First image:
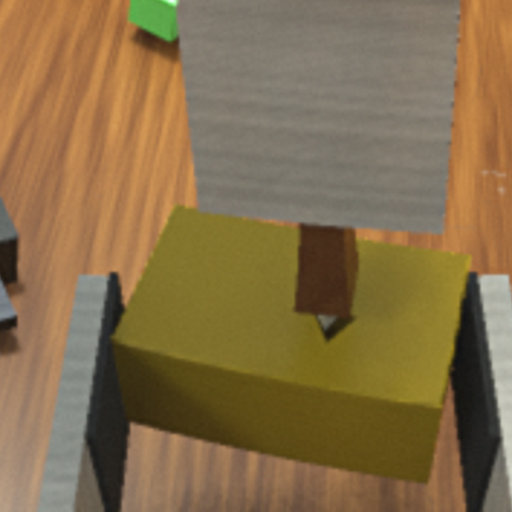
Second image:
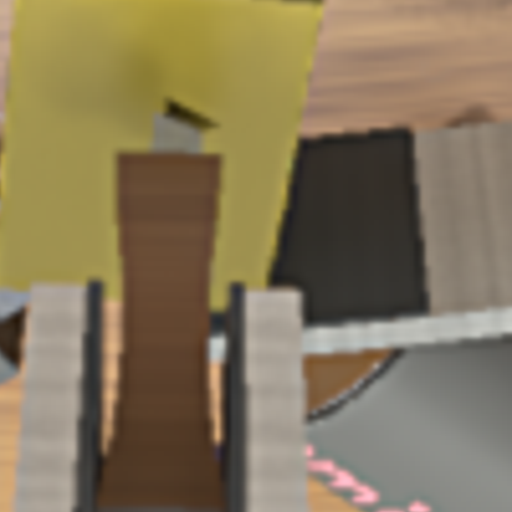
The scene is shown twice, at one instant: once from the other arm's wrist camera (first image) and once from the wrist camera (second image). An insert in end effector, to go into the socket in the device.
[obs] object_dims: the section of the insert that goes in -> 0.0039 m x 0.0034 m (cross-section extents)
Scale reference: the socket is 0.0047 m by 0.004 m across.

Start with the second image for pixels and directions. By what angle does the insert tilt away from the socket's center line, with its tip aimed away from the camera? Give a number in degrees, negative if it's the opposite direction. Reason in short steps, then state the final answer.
Tip at x=169, y=129
30 mm back along its center line: x=161, y=485
If it were straight, that would be at x=155, y=477
The difference has a component of 7.5 px further from the camera
At about 9.22 px/mm, that's 7.5 / 9.22 = 0.8 mm
Its back end leans asin(0.8 / 30) = 2° that way, so its tip points nearer to the camera
=> -2

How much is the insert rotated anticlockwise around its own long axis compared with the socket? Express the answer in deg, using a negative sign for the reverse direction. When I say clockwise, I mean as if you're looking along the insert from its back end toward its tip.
5

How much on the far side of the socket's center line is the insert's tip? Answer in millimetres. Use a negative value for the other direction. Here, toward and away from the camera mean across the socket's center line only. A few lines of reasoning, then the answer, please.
The second image: tip at x=169, y=129, socket at x=183, y=122
The first image: tip at x=327, y=314, socket at x=332, y=323
Let g be the gap along the axis, d the offset away from the second image's camera, and s the offset to the right in the second image
s ≈ -0.9 mm
In the second image it looks 0.5 mm out along the axis: 0.71 g + 0.7 d = 0.5
In the first image it looks -0.5 mm across the axis (right is positive): -0.99 d - 0.11 s = -0.5
Solving: g = 0.1 mm, d = 0.6 mm
=> 0.6

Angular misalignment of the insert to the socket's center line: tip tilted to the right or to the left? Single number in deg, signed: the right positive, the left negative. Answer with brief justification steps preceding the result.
Tip at x=169, y=129
30 mm back along its center line: x=161, y=485
If it were straight, that would be at x=155, y=477
The difference has a component of 6.0 px to the right
At about 17.31 px/mm, that's 6.0 / 17.31 = 0.3 mm
Its back end leans asin(0.3 / 30) = 1° that way, so its tip points to the left
=> -1

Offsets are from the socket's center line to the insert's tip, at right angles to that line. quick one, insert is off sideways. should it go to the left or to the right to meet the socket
to the right

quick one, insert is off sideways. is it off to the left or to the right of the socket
to the left
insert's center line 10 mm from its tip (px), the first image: x=326, y=253
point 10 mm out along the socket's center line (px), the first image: x=334, y=261
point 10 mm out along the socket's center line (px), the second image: x=179, y=227
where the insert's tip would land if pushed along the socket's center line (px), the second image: x=169, y=128
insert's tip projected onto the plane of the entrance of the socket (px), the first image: x=327, y=315
